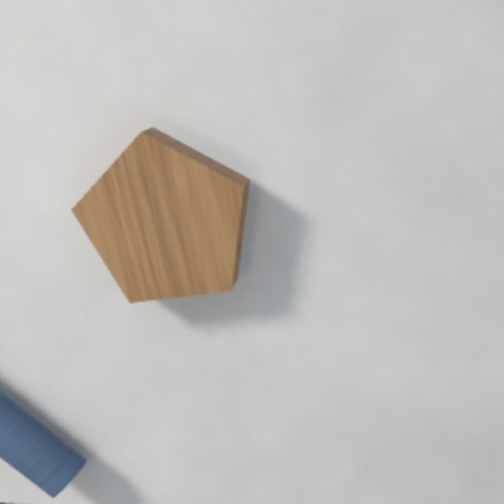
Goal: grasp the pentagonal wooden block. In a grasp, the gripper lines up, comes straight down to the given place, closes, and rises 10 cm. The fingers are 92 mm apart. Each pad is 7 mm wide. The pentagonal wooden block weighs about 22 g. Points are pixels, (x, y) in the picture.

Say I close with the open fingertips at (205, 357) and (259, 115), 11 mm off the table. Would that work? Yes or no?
Yes
